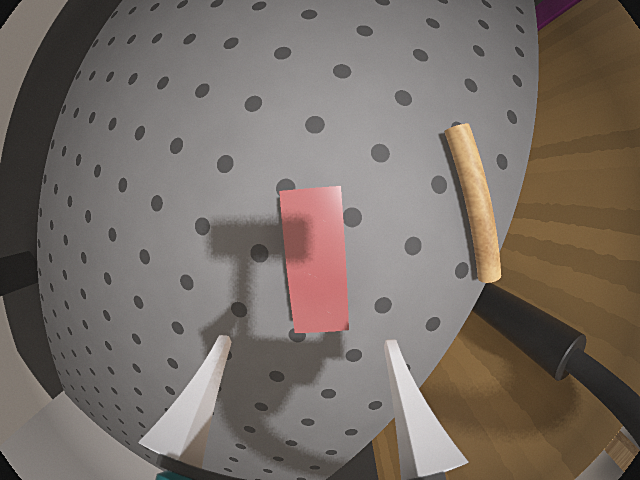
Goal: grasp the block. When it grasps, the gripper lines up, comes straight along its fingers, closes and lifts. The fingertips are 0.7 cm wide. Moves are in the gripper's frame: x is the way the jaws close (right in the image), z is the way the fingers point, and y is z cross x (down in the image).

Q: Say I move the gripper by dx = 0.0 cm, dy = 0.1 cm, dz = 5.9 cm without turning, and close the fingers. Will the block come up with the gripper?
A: Yes

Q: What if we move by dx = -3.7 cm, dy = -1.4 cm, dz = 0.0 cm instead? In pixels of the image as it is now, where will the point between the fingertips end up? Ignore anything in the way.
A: [232, 322]
